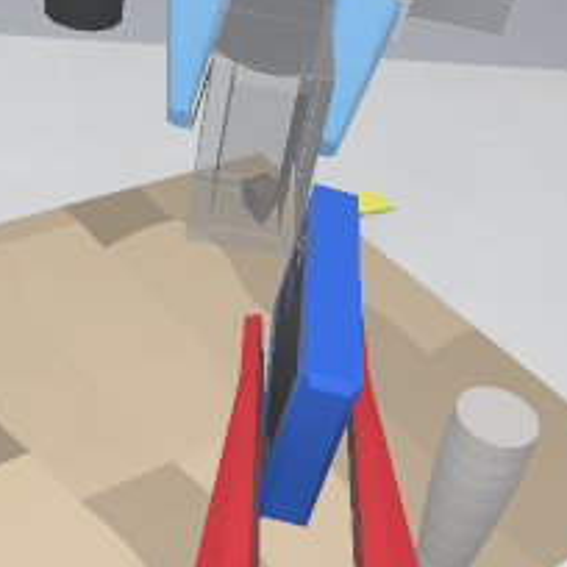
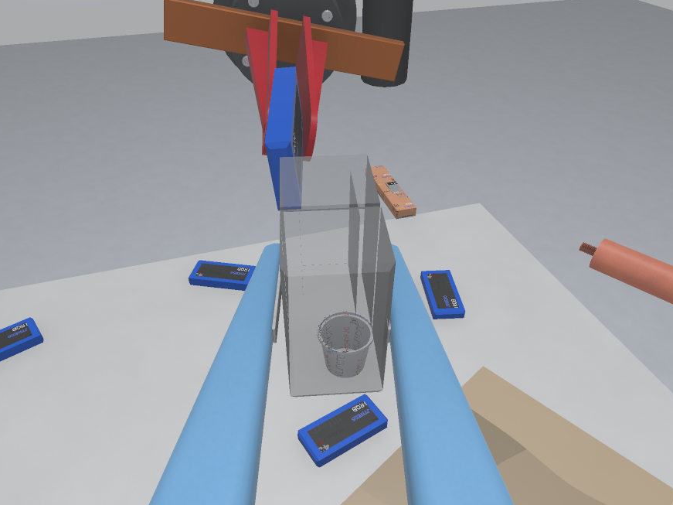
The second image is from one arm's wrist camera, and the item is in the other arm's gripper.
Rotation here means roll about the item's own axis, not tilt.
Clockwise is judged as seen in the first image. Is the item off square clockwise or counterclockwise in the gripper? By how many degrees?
Clockwise, 17°
